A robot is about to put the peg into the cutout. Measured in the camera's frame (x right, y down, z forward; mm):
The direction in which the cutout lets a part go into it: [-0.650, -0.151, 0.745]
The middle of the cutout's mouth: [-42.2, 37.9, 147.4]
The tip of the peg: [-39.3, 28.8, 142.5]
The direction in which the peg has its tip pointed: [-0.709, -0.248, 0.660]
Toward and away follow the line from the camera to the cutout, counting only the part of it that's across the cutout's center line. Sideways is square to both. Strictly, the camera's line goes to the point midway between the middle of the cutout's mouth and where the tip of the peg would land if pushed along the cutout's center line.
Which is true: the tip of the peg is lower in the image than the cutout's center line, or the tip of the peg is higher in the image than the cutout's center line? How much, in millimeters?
higher, 7.0 mm

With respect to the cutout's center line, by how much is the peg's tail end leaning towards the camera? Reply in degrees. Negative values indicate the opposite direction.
-8

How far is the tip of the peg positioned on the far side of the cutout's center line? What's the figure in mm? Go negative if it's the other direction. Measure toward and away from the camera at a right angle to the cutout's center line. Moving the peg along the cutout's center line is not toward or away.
-7.1

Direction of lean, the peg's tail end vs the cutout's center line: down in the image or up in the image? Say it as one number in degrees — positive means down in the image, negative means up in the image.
1
